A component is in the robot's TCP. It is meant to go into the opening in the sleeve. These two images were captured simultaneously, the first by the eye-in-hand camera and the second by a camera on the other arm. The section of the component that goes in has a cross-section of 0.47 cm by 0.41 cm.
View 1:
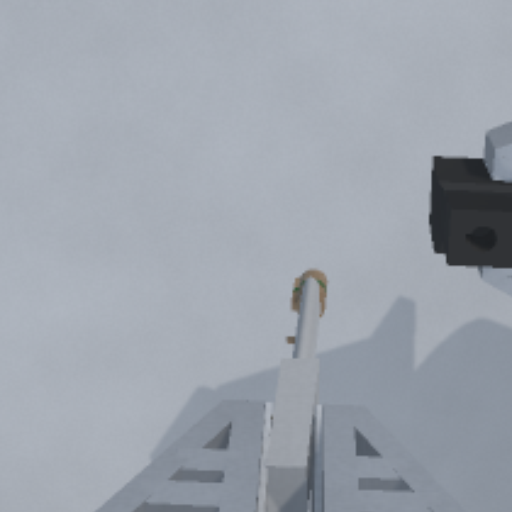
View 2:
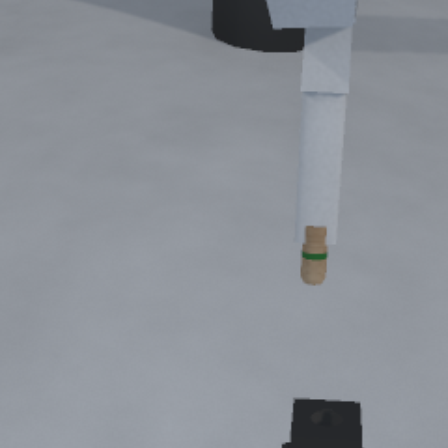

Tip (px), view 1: (313, 279)
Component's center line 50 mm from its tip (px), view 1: (288, 476)
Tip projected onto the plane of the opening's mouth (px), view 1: (317, 251)

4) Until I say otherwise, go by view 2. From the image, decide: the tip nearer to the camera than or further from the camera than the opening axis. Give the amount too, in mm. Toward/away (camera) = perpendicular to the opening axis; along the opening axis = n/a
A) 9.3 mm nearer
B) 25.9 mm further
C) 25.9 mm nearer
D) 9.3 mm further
B

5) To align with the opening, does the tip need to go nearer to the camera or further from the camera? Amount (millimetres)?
Nearer, 25.9 mm
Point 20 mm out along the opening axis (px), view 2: (337, 279)
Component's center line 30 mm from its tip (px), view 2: (324, 96)
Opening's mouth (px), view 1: (483, 239)
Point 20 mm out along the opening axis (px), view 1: (498, 292)
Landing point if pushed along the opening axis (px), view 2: (309, 341)
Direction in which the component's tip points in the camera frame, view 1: [0.09, -0.53, 0.84]
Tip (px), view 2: (312, 282)

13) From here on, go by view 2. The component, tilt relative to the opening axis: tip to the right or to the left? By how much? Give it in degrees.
0°
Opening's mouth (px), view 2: (326, 418)

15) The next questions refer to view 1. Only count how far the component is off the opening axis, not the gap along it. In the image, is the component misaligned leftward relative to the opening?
Yes
